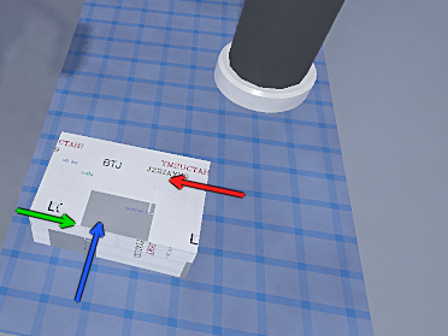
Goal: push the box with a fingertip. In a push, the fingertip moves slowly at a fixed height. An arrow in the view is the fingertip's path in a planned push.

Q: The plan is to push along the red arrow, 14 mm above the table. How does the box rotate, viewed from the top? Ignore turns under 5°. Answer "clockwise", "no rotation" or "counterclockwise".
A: counterclockwise
